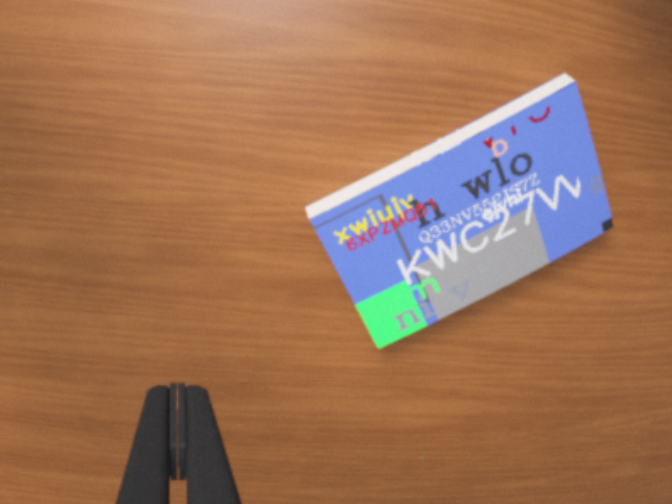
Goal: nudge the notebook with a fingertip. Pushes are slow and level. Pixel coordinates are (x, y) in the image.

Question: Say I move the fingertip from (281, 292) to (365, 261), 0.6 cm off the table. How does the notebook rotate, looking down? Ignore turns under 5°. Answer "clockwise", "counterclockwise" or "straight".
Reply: straight
